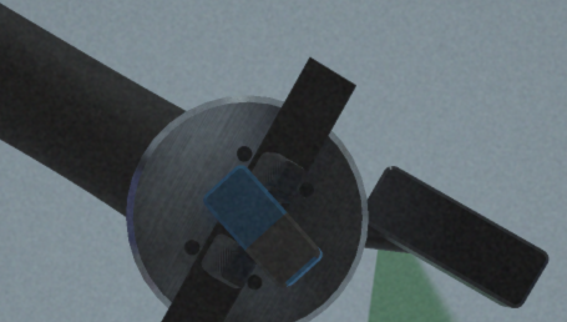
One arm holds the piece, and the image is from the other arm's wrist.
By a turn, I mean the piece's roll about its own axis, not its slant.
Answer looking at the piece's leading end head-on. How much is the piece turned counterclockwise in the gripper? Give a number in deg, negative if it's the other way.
-19
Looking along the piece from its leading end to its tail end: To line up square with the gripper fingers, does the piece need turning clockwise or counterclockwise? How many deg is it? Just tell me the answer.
Counterclockwise, 19°
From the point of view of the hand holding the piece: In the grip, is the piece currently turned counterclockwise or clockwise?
Counterclockwise
